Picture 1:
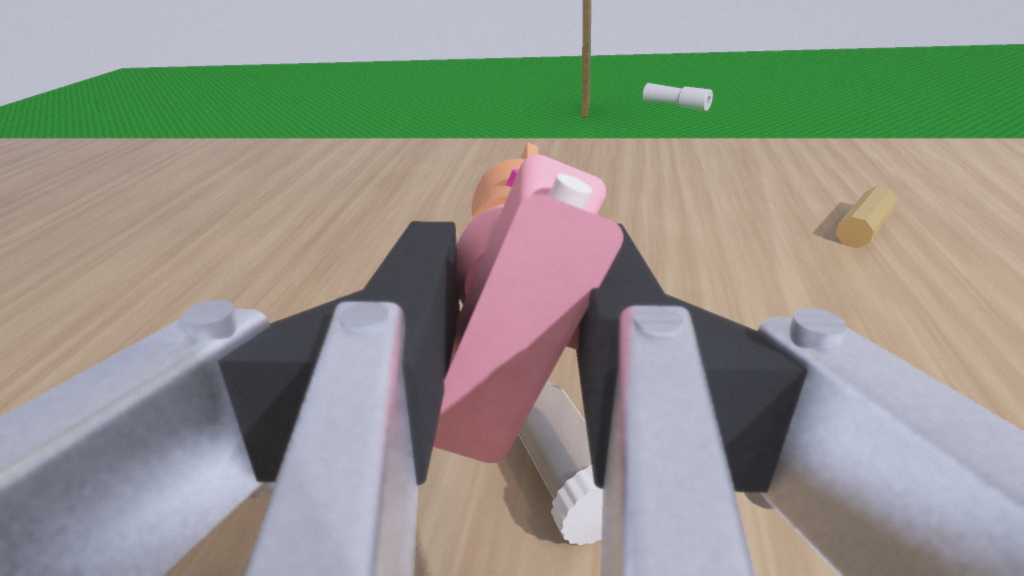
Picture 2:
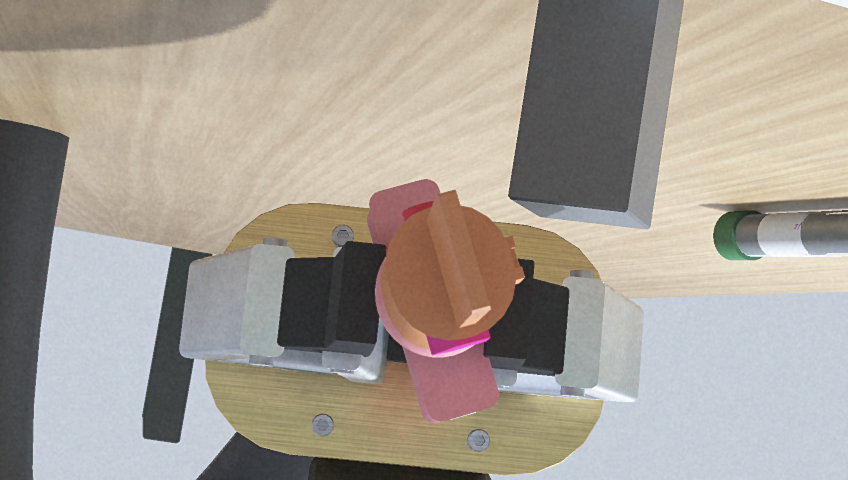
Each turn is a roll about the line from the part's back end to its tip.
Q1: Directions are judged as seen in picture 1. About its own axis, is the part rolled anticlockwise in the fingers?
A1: No
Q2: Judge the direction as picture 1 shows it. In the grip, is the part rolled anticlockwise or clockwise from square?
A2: Clockwise
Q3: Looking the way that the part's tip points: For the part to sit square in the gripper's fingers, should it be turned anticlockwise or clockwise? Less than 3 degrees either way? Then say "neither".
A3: Anticlockwise
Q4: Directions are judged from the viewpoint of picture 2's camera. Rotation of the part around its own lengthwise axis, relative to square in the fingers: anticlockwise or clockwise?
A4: Anticlockwise
